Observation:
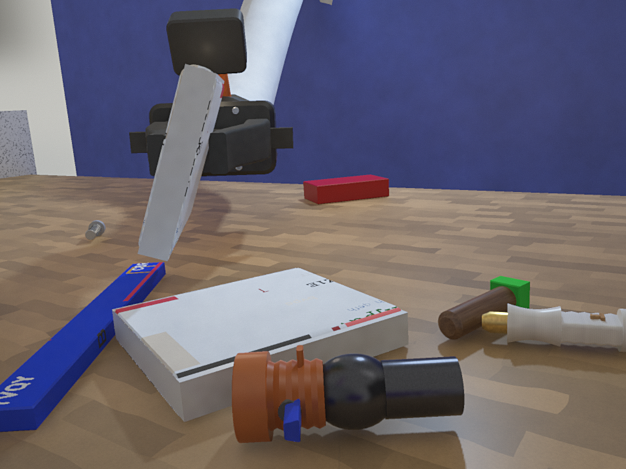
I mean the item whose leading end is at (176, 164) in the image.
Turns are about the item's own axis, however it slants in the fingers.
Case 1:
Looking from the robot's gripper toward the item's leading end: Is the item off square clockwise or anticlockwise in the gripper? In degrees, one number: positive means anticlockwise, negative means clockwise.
+19
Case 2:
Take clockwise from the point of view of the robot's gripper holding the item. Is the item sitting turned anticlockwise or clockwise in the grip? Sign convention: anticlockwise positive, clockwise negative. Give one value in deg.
+19
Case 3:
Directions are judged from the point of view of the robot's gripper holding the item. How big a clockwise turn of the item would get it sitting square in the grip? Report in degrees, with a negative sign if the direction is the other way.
+19
